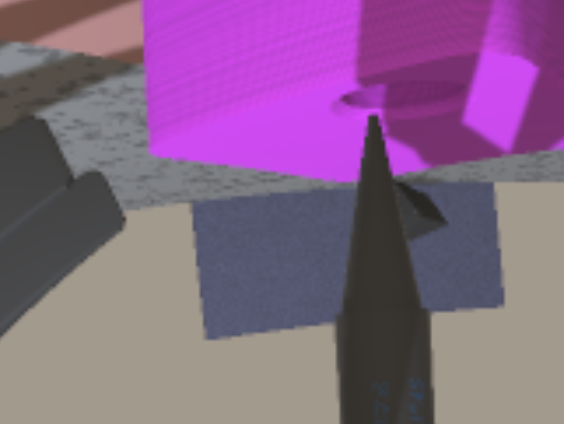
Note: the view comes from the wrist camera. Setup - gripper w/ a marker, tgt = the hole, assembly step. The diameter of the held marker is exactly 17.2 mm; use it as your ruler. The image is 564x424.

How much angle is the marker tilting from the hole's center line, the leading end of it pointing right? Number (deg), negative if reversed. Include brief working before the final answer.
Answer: Leading end at (373, 115)
50 mm back along its center line: (385, 385)
If it were straight, that would be at (399, 384)
The difference has a component of 13.6 px left
At about 5.54 px/mm, that's 13.6 / 5.54 = 2.5 mm
Its tail end leans asin(2.5 / 50) = 3° that way, so its leading end points right
Answer: 3
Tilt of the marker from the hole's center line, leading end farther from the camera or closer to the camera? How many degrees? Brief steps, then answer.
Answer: If it were straight, the marker would be seen about 75° from end-on
It's seen about 74° from end-on
Its tail end leans 75 - 74 = 1° closer to the camera, so its leading end points farther from the camera
Answer: 1 degree farther
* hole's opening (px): (404, 101)
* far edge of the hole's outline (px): (404, 117)
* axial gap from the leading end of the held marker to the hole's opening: 2.7 mm
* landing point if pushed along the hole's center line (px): (372, 101)
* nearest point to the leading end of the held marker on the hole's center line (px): (405, 115)
